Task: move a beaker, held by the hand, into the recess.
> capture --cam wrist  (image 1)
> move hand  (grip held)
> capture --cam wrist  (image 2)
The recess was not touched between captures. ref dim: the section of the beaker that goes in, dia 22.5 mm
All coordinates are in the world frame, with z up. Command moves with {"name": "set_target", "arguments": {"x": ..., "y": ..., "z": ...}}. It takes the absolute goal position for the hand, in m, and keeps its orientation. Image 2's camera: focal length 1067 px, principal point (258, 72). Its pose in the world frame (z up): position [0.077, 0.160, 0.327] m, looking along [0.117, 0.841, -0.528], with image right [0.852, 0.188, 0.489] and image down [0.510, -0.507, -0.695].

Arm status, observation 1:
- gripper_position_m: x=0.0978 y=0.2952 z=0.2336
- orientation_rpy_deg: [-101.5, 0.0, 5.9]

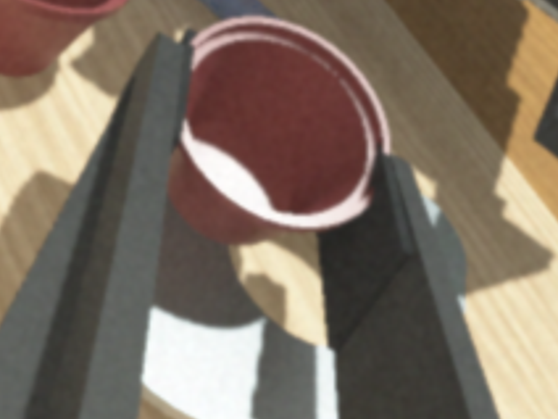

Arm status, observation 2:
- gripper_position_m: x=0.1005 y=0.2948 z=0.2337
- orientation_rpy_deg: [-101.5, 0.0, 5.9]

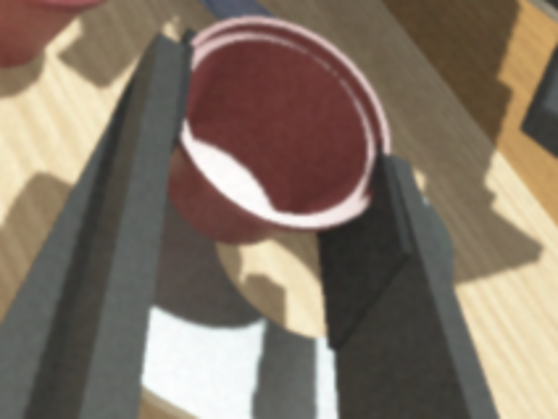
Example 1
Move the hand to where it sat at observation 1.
{"name": "set_target", "arguments": {"x": 0.0978, "y": 0.2952, "z": 0.2336}}
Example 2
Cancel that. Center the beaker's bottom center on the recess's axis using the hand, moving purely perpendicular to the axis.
{"name": "set_target", "arguments": {"x": 0.1153, "y": 0.2895, "z": 0.2337}}
